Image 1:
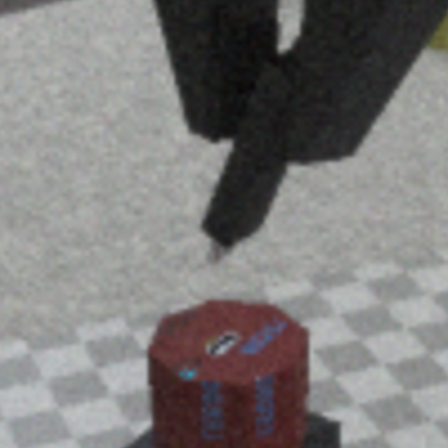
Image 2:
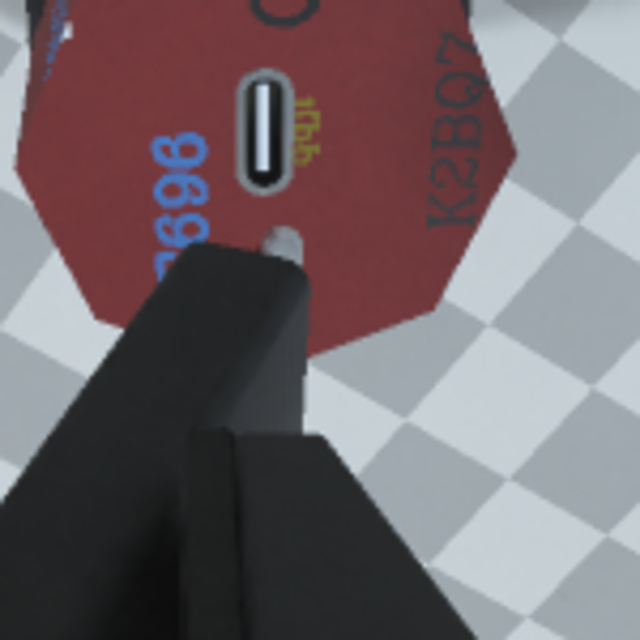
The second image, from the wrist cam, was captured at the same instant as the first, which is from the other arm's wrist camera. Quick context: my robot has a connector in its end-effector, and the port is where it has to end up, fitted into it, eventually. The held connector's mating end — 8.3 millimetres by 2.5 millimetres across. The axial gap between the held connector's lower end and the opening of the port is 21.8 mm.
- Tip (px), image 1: x=219, y=255
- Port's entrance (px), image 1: x=222, y=344
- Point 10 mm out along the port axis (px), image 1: x=221, y=304
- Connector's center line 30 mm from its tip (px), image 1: x=268, y=137
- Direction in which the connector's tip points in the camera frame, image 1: [-0.34, 0.64, 0.69]
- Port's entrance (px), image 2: x=264, y=133
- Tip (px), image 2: x=283, y=281
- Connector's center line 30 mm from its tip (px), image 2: x=88, y=595
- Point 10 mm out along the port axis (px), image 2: x=272, y=195
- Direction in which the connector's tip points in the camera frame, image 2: [0.38, -0.56, 0.74]
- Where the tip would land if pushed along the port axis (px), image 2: x=264, y=133
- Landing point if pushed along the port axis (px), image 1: x=222, y=344

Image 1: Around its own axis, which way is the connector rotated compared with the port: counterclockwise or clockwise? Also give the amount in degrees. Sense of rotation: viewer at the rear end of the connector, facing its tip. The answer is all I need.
Clockwise, 2°

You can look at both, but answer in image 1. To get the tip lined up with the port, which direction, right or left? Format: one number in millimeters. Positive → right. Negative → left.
0.0

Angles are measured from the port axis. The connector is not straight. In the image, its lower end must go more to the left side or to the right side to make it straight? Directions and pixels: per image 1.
right

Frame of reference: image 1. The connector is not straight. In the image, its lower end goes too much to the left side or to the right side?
left

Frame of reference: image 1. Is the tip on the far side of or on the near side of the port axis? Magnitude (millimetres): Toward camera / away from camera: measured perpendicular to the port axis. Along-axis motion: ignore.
0.0 mm

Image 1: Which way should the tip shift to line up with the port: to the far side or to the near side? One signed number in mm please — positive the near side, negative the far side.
0.0

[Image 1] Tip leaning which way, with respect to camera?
Away from the camera.

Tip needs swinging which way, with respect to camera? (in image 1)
Toward the camera.
